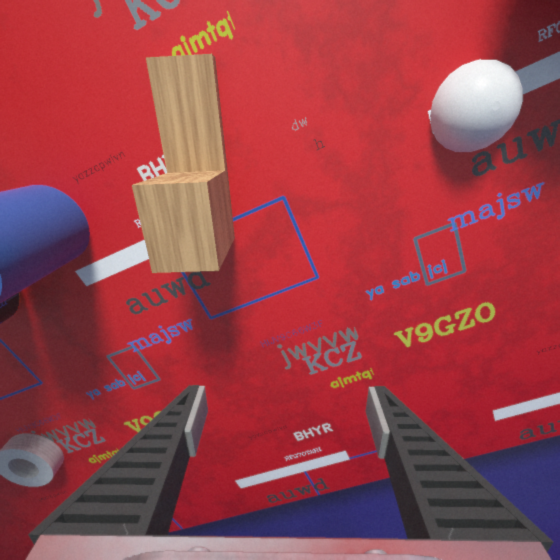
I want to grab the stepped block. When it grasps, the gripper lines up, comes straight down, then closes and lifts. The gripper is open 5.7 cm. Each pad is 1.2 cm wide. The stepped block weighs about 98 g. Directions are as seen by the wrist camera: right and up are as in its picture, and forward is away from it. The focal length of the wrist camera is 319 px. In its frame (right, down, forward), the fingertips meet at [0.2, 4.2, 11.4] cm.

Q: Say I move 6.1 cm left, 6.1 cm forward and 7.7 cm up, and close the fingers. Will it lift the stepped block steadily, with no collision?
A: No.

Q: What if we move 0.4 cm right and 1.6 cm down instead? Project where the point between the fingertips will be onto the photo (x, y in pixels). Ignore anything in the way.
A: [298, 443]

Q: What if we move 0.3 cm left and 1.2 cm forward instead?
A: [277, 386]
